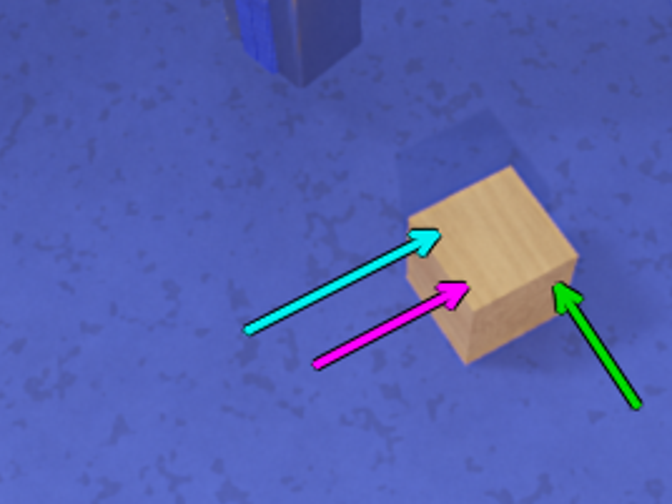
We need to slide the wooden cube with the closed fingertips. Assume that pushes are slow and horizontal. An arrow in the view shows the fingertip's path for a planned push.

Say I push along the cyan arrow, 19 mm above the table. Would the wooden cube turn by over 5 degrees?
Yes
